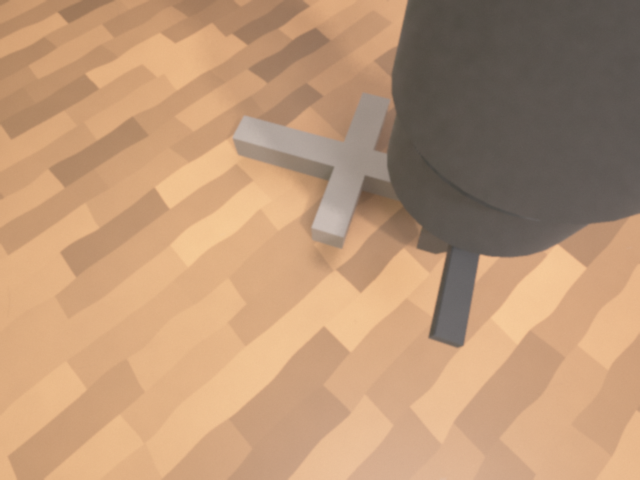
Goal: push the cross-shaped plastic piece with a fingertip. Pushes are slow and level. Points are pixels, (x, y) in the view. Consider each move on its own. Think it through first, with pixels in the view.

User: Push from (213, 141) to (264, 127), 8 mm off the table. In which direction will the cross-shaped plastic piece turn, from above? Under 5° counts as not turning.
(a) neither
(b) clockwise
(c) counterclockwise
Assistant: Center of mass: (352, 166)
Looking along the push, its line passes 45 mm left of the center of mass.
Pushing on the left turns it clockwise.
Answer: b

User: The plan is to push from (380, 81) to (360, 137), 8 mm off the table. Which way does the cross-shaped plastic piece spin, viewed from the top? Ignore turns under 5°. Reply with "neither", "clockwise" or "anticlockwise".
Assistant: Center of mass: (352, 166)
Looking along the push, its line passes 2 mm right of the center of mass.
That leaves almost no lever to turn it.
Answer: neither

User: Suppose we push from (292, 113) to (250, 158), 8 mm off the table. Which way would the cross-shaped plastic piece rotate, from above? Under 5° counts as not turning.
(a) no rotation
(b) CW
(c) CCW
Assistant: Center of mass: (352, 166)
Looking along the push, its line passes 52 mm right of the center of mass.
Pushing on the right turns it counterclockwise.
Answer: c

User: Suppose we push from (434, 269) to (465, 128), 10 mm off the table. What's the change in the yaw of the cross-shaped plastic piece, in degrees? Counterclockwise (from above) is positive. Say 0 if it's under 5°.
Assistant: Center of mass: (352, 166)
Looking along the push, its line passes 57 mm right of the center of mass.
Pushing on the right turns it counterclockwise.
Answer: 39

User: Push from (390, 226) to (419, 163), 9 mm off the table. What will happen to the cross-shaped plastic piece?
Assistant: Center of mass: (352, 166)
Looking along the push, its line passes 34 mm right of the center of mass.
Pushing on the right turns it counterclockwise.
Answer: It slides, and turns counterclockwise by about 20° (seen from above).

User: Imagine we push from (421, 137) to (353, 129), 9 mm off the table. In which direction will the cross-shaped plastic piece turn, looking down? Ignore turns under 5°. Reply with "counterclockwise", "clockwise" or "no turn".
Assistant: Center of mass: (352, 166)
Looking along the push, its line passes 26 mm right of the center of mass.
Pushing on the right turns it counterclockwise.
Answer: counterclockwise
